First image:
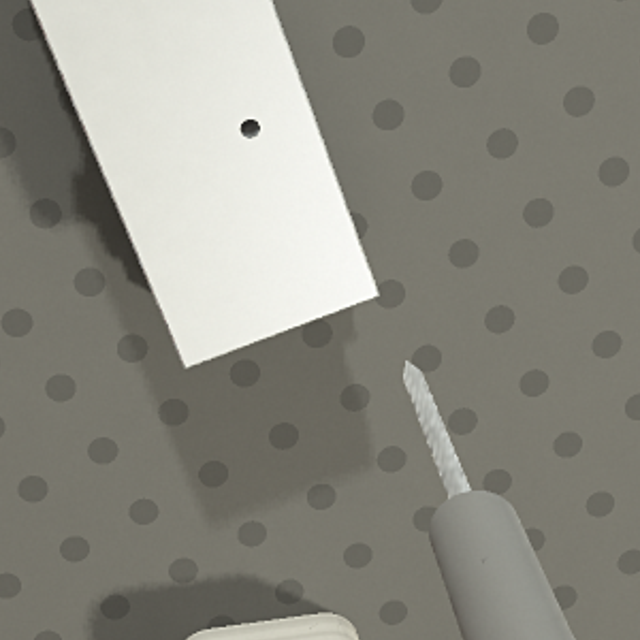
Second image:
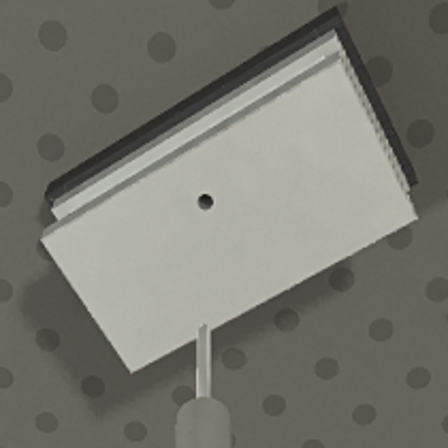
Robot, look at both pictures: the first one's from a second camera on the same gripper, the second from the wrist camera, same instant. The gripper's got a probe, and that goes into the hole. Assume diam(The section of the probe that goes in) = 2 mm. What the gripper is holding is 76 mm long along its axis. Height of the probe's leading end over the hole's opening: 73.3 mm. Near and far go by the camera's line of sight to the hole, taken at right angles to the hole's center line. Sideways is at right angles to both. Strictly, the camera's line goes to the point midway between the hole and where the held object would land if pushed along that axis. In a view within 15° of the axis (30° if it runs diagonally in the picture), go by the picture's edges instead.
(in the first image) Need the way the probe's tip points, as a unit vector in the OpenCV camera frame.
[0.00, -0.28, 0.96]
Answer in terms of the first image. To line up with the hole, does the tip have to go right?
no
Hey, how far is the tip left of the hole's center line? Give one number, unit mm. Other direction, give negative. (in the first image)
-4
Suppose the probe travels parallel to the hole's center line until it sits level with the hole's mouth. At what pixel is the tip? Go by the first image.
[291, 148]
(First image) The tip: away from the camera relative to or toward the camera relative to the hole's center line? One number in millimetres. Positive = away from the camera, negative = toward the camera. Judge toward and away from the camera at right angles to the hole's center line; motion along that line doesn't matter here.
6
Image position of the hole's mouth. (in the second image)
[205, 202]
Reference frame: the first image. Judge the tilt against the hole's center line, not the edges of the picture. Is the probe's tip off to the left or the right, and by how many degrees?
The right, 4°
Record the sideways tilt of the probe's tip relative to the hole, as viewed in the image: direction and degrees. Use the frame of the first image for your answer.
Right, 4°
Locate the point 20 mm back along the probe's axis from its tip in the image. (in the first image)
[452, 477]
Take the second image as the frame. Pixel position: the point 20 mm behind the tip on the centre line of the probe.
[203, 392]
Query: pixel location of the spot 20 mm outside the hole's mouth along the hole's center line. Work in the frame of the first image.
[268, 167]
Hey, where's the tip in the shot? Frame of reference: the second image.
[203, 323]
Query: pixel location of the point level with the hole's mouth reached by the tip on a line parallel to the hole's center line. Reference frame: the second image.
[216, 166]
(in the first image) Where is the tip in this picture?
[407, 362]
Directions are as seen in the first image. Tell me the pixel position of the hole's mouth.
[250, 128]
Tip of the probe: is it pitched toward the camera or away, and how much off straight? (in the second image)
Toward, 3°
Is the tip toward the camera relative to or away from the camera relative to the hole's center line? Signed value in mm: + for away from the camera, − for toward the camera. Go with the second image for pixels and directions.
-7
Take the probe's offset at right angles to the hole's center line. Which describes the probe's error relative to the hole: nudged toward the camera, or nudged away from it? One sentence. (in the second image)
It's nudged toward the camera.
